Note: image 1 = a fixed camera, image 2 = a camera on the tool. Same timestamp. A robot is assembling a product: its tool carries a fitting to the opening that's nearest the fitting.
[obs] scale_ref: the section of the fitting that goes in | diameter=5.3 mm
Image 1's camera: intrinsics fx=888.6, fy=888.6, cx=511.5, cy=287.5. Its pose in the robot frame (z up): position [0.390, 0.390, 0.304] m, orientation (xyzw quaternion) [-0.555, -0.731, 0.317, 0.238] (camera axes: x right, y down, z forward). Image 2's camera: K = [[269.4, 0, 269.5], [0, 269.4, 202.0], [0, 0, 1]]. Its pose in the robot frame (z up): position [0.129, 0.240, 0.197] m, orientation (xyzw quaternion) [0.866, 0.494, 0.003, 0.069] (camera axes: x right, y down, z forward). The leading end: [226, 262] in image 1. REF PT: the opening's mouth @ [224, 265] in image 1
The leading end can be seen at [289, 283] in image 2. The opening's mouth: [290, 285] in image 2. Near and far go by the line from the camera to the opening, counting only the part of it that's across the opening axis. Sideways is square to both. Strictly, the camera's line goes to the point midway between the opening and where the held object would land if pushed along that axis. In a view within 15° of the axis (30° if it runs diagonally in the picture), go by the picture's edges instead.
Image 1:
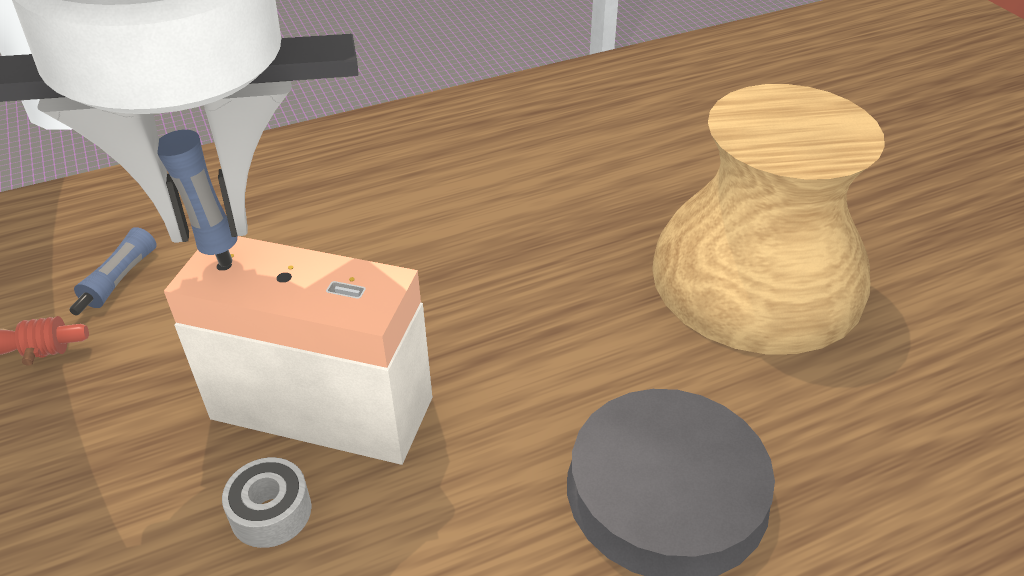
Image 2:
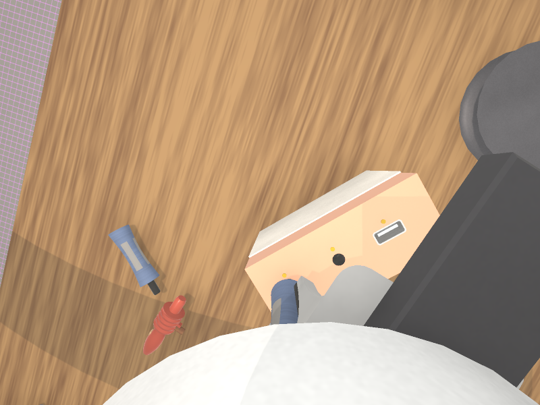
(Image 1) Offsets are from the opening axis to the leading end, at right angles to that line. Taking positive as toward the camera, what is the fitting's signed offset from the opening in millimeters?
-0.9 mm
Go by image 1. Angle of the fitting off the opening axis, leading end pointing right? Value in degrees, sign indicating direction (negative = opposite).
4
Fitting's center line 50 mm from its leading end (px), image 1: [182, 156]
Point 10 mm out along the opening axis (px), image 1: [218, 245]
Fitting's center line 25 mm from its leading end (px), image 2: [287, 315]
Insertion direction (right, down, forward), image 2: [0.06, -0.12, 0.99]
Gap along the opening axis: 0.3 mm
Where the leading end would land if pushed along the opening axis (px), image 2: [289, 282]
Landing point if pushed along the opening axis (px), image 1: [226, 263]
